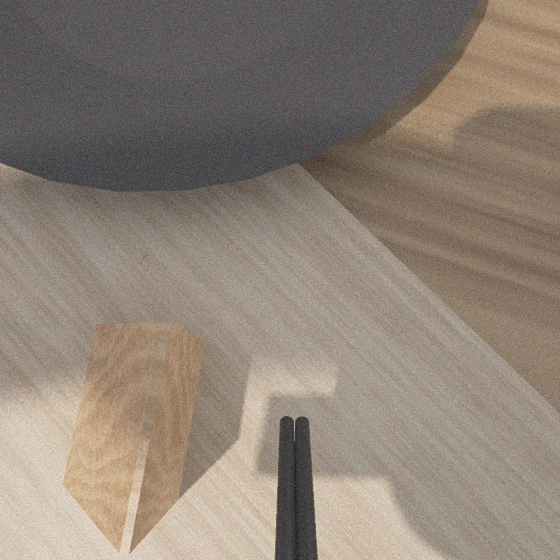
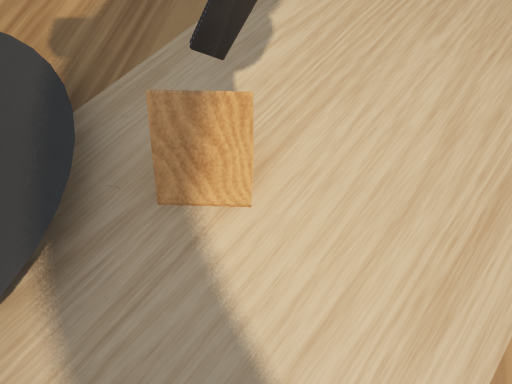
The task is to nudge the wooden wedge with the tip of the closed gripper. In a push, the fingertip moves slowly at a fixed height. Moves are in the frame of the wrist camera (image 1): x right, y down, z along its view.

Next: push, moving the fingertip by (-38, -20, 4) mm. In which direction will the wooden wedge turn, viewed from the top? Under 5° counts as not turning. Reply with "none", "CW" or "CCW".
CCW

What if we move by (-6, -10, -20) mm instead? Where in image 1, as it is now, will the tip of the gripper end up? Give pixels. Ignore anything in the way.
(264, 432)
